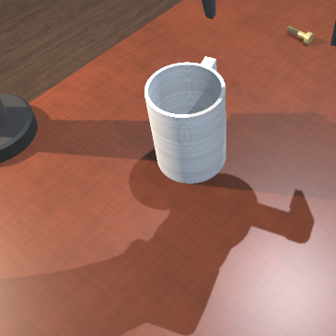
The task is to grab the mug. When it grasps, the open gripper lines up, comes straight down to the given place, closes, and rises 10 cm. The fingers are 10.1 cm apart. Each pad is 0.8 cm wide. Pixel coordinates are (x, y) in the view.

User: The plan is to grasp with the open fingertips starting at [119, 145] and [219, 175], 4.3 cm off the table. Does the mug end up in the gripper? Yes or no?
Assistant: No
